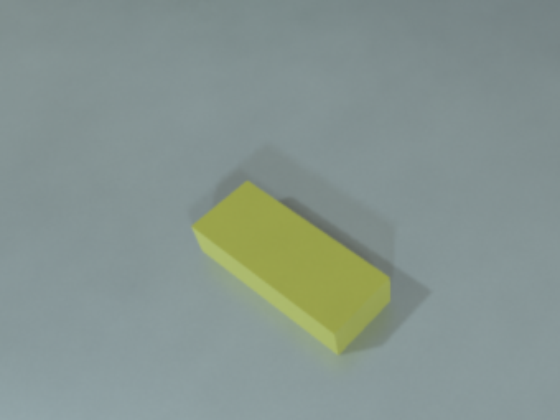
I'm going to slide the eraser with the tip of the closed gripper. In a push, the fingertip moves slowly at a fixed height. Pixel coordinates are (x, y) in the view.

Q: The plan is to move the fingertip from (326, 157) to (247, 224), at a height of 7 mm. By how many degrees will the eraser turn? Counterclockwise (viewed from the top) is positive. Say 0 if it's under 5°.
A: 22
